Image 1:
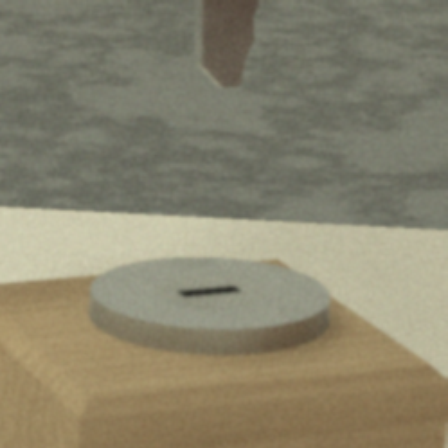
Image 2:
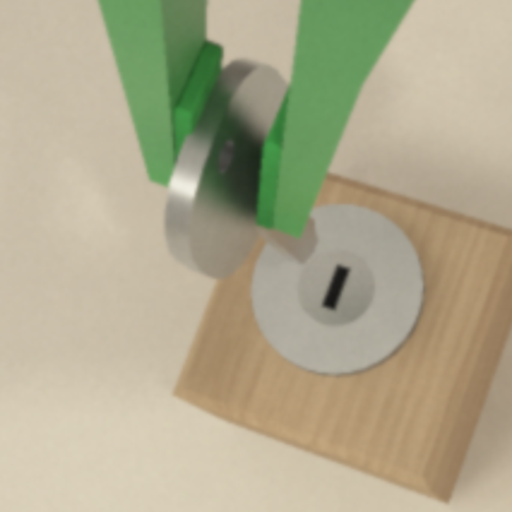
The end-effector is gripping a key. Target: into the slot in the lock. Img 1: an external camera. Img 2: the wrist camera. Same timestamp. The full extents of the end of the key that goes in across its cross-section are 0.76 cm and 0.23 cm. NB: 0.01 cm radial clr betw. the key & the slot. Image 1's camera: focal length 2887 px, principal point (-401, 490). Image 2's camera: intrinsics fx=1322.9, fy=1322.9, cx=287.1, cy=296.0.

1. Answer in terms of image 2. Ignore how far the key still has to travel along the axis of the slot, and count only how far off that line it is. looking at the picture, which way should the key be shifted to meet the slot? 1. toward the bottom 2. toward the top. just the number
1
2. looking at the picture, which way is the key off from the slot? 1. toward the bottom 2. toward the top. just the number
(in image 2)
2
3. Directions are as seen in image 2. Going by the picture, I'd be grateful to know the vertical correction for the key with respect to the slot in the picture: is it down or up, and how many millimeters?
Down, 1 mm
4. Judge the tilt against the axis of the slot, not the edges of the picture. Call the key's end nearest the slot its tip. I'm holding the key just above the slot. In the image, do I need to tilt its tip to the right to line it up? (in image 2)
No
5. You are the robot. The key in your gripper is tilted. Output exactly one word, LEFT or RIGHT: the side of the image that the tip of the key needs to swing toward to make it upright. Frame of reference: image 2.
LEFT
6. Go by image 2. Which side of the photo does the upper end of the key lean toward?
The left.
